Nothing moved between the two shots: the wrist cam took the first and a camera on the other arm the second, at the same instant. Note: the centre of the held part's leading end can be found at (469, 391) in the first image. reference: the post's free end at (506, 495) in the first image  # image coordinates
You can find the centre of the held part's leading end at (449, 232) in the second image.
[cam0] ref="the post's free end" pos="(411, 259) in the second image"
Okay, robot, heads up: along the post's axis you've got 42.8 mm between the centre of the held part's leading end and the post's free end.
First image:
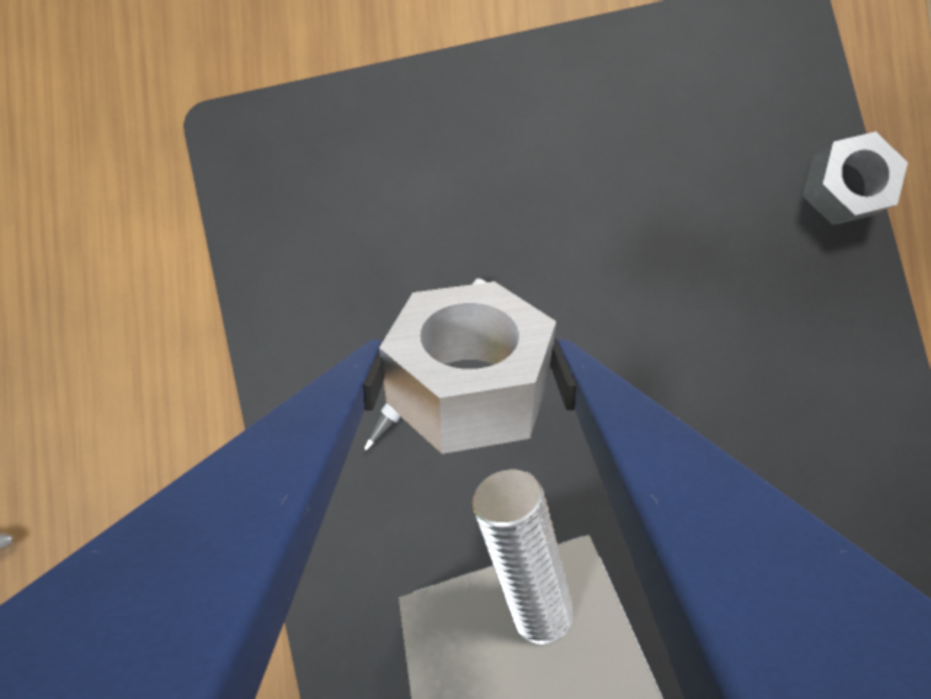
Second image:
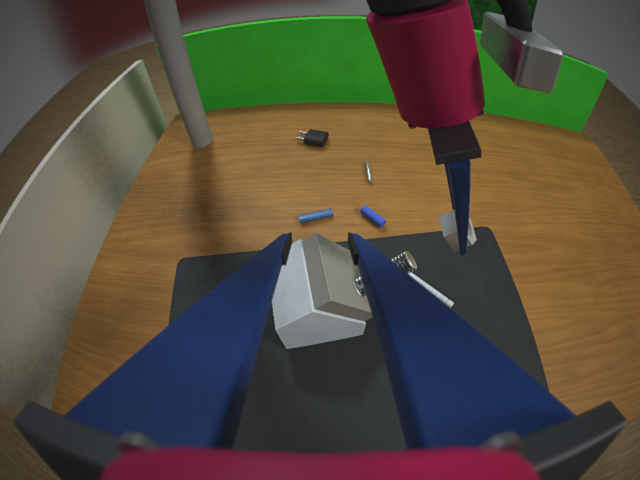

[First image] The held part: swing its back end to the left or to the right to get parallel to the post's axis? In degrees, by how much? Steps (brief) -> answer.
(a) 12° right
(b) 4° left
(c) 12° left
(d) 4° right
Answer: Leading end at (469, 391)
10 mm back along its center line: (469, 358)
If it were straight, that would be at (458, 356)
The difference has a component of 9.7 px to the right
At about 4.69 px/mm, that's 9.7 / 4.69 = 2.1 mm
Its back end leans asin(2.1 / 10) = 12° that way, so its leading end points to the left
Answer: c

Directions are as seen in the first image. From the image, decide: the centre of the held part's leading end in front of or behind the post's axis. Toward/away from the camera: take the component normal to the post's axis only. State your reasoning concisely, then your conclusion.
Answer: The first image: leading end at (469, 391), post at (506, 495)
The second image: leading end at (449, 232), post at (411, 259)
Let g be the gap along the axis, d the offset away from the first image's camera, and s the offset to the right in the first image
s ≈ -1.1 mm
In the first image it looks 24.0 mm out along the axis: 0.67 g + 0.75 d = 24.0
In the second image it looks 40.2 mm out along the axis: 0.97 g + 0.23 d - 0.12 s = 40.2
Solving: g = 42.8 mm, d = -6.2 mm
Answer: in front

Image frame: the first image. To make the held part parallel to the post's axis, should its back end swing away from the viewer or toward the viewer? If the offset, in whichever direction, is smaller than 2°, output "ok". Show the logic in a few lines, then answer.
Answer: Leading end at (469, 391)
10 mm back along its center line: (469, 358)
If it were straight, that would be at (458, 356)
The difference has a component of 4.4 px toward the viewer
At about 2.75 px/mm, that's 4.4 / 2.75 = 1.6 mm
Its back end leans asin(1.6 / 10) = 9° that way, so its leading end points away from the viewer
Answer: away
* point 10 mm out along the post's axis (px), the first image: (498, 470)
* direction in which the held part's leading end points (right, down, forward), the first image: [0.00, 0.72, 0.69]
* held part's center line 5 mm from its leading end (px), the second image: (454, 230)
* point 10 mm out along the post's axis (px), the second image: (421, 254)
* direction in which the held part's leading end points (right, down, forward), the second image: [-0.64, 0.37, 0.67]
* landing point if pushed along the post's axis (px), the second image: (408, 256)
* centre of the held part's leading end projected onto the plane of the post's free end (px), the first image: (507, 513)

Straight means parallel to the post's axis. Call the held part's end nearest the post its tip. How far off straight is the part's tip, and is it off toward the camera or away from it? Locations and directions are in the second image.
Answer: 14°, away from the camera
